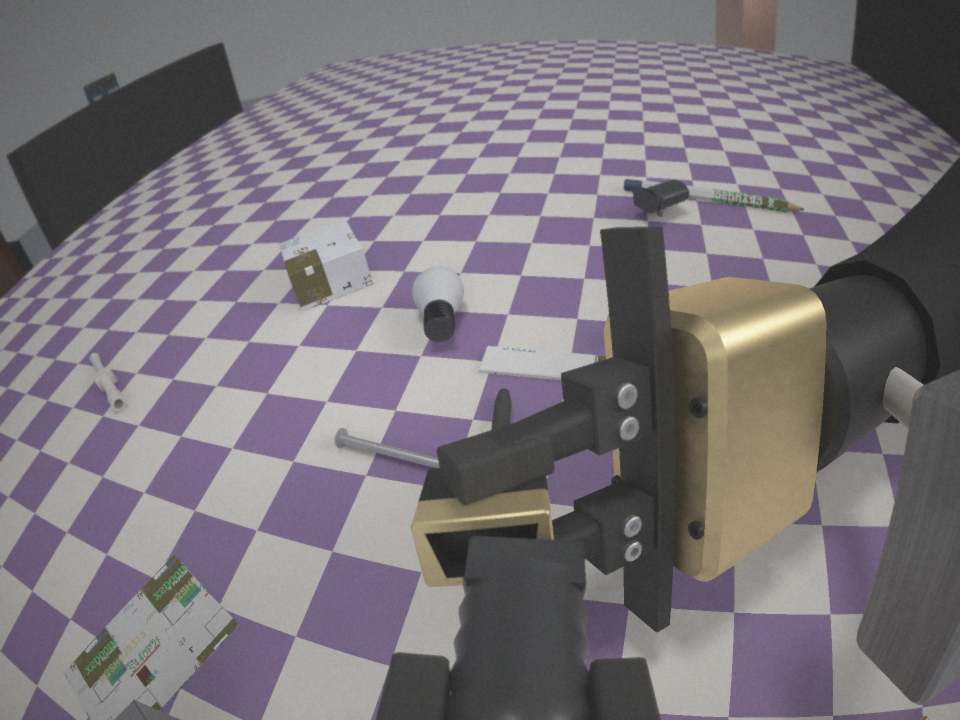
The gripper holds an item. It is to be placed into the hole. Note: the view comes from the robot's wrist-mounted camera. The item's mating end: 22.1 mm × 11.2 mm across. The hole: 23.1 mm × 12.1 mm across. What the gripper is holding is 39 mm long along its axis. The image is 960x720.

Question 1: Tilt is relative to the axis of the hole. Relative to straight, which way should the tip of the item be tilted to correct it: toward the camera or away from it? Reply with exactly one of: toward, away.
away
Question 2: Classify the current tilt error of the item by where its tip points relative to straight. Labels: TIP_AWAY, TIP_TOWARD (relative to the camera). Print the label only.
TIP_TOWARD
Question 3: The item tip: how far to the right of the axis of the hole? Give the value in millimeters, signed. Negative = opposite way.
+8
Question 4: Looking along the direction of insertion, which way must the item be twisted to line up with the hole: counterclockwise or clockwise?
counterclockwise
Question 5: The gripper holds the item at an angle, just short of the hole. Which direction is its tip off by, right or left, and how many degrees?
Right, 2 degrees
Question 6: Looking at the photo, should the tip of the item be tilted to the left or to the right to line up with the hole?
To the left.
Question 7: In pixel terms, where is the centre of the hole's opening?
[485, 552]
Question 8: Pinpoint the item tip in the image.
[525, 556]
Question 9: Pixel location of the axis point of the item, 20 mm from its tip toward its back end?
[522, 639]
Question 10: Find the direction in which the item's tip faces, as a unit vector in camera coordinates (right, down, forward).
[0.09, -0.48, 0.87]
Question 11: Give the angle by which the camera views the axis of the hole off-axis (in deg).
37°
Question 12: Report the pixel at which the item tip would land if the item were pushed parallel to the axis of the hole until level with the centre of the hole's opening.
[525, 551]
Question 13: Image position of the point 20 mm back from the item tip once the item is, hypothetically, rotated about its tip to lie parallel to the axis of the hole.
[527, 624]
